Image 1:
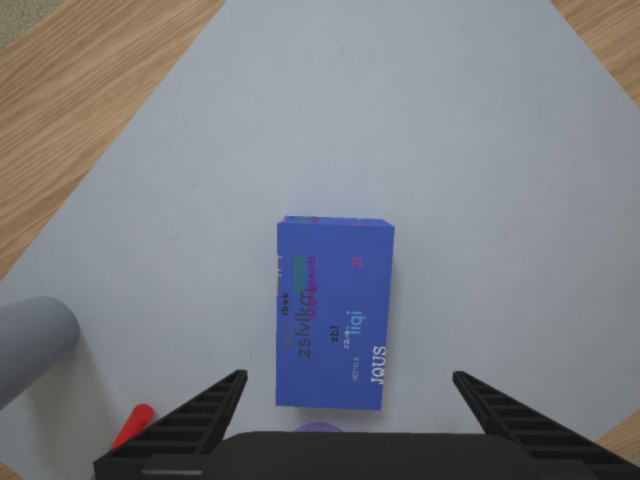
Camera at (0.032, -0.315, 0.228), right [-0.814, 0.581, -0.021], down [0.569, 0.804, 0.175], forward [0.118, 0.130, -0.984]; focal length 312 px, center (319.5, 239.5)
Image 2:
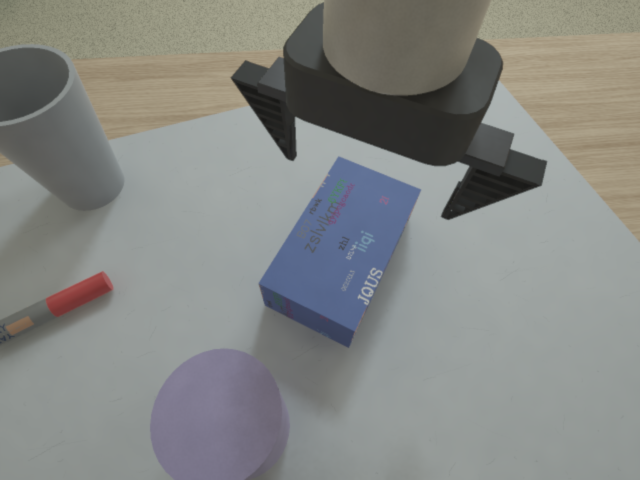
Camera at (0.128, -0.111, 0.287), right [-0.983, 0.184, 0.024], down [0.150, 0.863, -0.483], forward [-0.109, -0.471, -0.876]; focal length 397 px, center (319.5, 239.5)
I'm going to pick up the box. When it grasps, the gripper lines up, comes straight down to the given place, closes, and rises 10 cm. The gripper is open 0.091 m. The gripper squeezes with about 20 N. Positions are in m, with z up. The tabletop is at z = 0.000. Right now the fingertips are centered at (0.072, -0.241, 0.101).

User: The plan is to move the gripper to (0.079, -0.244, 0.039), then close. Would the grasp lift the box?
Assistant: Yes

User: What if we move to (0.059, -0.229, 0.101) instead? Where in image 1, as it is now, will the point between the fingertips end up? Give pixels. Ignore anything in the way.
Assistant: (390, 380)

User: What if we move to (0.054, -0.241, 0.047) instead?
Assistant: (368, 306)

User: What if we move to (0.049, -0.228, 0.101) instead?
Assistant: (409, 370)

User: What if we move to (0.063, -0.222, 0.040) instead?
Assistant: (370, 332)
